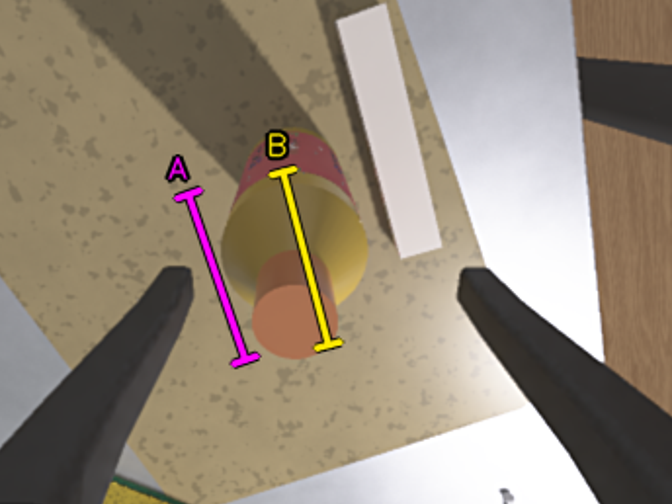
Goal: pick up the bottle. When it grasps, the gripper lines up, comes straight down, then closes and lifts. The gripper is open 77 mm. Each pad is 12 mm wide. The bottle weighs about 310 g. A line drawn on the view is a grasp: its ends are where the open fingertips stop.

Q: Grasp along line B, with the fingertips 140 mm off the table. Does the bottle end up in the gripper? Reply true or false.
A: true
